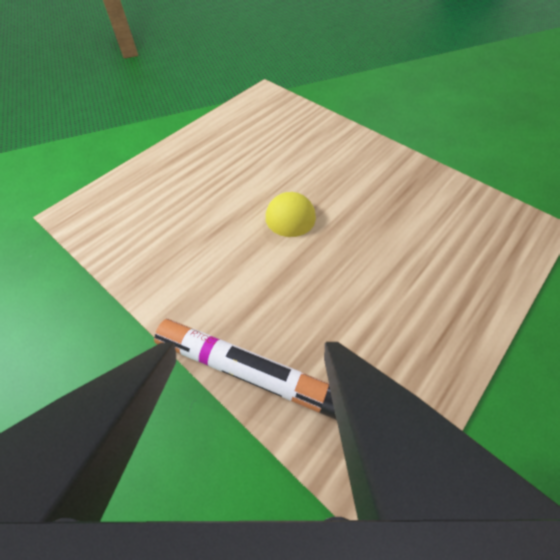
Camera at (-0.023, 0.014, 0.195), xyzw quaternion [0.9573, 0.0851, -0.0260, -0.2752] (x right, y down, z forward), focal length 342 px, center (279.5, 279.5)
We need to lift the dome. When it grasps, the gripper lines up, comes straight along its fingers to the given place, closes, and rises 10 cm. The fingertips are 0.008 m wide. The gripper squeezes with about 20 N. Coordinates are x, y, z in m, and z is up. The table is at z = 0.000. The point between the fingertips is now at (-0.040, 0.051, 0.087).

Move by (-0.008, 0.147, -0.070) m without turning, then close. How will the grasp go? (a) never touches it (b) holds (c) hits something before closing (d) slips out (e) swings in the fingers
d
